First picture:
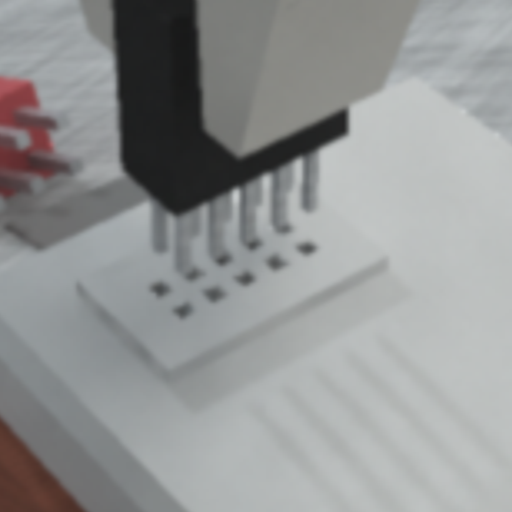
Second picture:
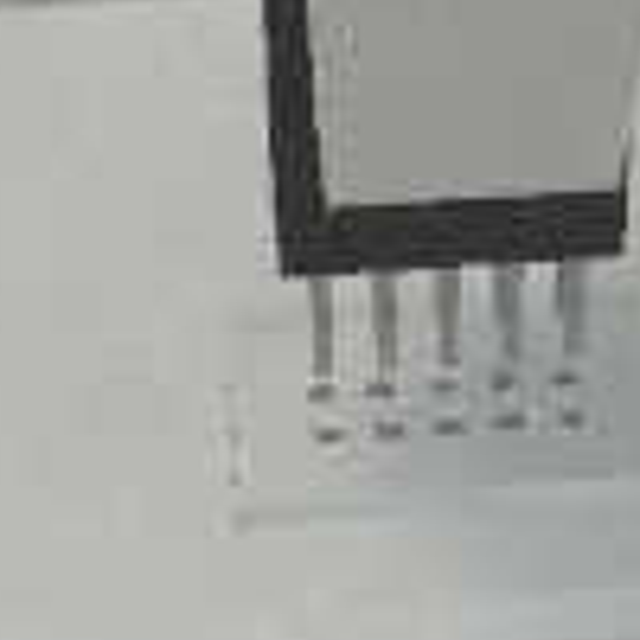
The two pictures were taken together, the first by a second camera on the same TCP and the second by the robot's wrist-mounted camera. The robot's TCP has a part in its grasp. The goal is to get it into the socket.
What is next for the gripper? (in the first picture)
It's lined up and straight, so push it straight in.
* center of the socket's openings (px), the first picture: (234, 267)
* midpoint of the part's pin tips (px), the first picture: (235, 228)
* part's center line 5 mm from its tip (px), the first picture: (235, 185)
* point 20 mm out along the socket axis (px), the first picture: (234, 89)
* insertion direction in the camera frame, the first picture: [0.00, 0.72, 0.70]
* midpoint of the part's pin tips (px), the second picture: (445, 341)
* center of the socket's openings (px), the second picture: (447, 402)
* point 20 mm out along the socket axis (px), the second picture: (447, 121)
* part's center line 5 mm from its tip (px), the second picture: (445, 272)
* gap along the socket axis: 4.6 mm
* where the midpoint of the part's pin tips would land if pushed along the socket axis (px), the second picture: (445, 402)
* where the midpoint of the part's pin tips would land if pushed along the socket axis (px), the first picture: (235, 267)
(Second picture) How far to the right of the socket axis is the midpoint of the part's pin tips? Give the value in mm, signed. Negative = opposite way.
-0.1
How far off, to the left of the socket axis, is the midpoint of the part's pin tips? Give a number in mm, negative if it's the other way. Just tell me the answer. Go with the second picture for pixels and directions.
0.1
